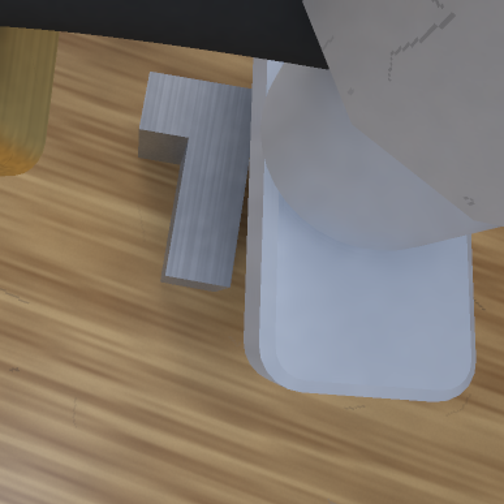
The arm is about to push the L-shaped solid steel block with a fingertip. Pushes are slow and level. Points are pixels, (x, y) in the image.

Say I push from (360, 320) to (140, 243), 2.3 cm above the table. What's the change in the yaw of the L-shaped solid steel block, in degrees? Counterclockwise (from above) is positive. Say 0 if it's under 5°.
-47
